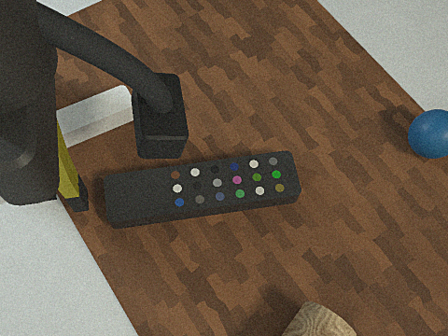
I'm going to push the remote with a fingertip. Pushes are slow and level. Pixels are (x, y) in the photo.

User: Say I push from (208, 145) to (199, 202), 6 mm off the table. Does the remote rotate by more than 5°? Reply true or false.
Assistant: false
